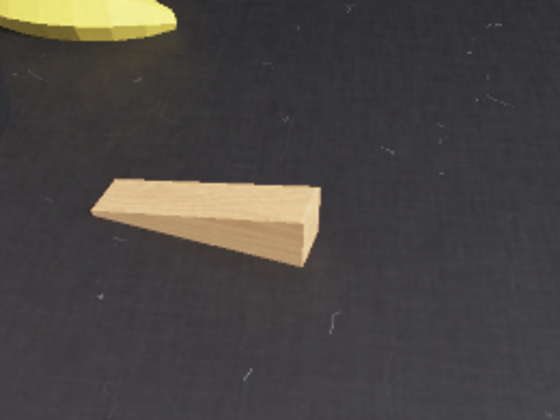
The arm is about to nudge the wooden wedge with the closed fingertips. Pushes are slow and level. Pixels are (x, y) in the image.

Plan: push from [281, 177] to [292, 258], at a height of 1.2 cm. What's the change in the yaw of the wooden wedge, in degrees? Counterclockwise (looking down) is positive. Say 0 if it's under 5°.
-38
